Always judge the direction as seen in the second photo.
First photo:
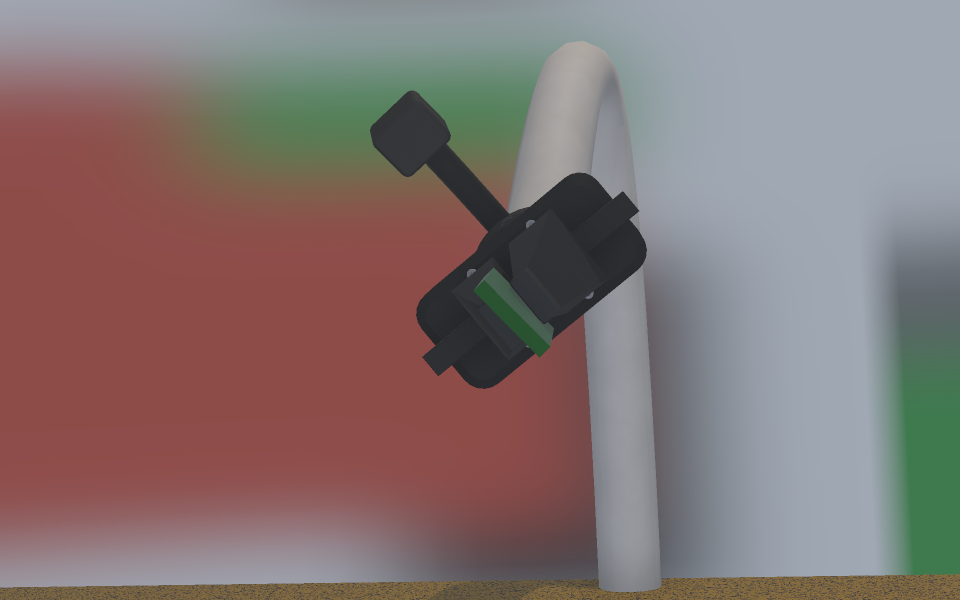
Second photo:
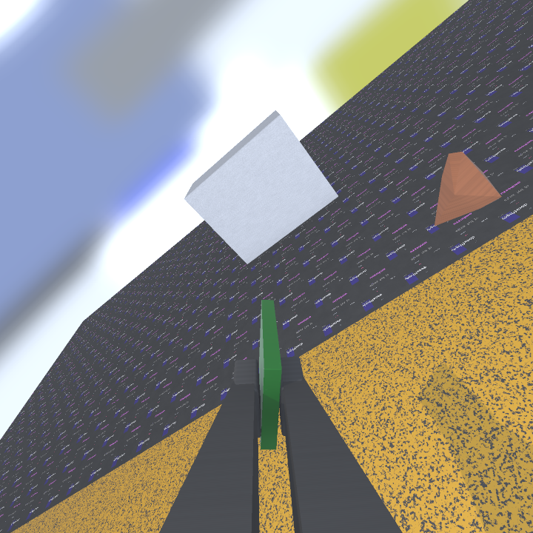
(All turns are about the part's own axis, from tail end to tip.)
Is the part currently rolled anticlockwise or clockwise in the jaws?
Clockwise

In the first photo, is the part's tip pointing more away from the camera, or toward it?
Toward
